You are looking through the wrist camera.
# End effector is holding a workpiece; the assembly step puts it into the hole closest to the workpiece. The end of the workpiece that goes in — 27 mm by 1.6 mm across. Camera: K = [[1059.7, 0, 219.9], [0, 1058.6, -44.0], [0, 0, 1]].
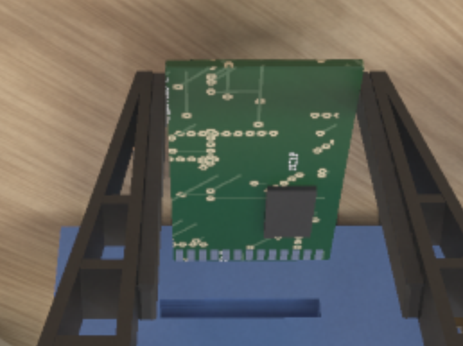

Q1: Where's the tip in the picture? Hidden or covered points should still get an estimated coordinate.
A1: (251, 256)
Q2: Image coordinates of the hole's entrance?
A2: (239, 308)
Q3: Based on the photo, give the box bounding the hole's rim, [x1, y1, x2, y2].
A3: [159, 298, 321, 318]
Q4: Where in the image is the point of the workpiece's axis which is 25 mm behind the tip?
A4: (256, 180)
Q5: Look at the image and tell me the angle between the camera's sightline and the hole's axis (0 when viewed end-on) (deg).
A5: 24
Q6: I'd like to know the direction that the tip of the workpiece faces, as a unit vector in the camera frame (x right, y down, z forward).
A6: [-0.01, 0.69, 0.73]
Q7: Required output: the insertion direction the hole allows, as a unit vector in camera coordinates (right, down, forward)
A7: [-0.01, 0.68, 0.73]
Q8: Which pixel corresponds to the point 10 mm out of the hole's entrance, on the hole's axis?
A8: (241, 283)
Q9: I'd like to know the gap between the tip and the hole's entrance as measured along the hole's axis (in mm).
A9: 12
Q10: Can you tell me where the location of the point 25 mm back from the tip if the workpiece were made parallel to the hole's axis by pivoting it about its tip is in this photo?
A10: (257, 182)
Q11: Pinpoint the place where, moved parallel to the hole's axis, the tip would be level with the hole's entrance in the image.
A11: (249, 288)
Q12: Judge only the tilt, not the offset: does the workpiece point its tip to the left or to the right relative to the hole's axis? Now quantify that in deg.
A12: 0°
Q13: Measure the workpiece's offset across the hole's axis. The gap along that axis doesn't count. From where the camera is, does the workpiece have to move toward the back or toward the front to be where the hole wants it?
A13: front
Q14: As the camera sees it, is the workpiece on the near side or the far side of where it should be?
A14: the far side
